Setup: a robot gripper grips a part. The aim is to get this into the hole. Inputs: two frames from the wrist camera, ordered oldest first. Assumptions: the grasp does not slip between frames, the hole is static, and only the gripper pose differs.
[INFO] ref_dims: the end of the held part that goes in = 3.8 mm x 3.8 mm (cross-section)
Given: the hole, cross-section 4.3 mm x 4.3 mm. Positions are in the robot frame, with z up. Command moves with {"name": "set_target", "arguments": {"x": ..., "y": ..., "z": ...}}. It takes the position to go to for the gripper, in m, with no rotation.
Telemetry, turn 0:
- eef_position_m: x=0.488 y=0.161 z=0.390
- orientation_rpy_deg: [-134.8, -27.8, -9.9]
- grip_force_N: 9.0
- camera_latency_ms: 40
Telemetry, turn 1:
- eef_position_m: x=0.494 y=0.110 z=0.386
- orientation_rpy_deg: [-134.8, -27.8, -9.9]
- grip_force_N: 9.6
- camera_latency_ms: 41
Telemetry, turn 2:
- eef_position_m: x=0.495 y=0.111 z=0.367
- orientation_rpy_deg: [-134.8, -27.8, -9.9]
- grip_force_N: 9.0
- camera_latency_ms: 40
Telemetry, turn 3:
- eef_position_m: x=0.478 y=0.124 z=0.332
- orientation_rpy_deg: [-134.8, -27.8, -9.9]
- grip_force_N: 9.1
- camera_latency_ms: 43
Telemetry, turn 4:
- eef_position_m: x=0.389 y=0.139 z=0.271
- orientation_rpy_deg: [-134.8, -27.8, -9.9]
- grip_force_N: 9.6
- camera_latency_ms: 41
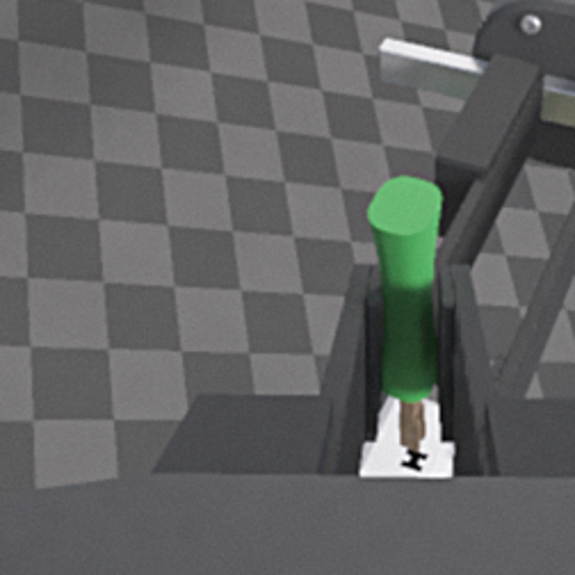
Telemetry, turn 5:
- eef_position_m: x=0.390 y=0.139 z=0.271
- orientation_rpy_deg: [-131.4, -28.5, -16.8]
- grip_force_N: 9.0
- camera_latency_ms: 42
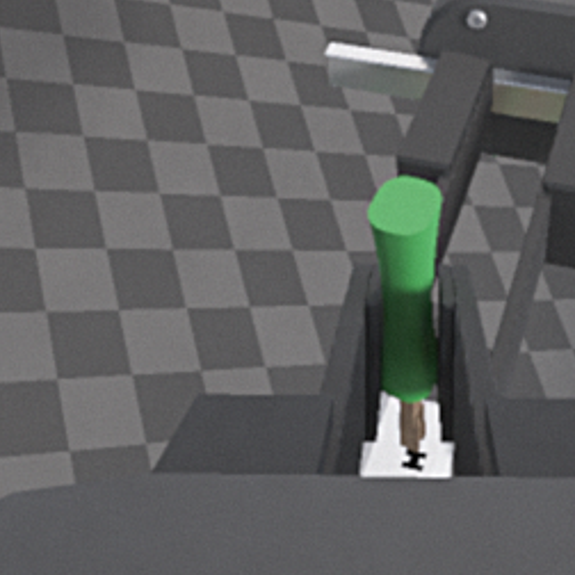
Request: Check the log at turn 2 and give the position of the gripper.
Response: x=0.495 y=0.111 z=0.367
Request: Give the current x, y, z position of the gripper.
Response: x=0.390 y=0.139 z=0.271
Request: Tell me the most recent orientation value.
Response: [-131.4, -28.5, -16.8]
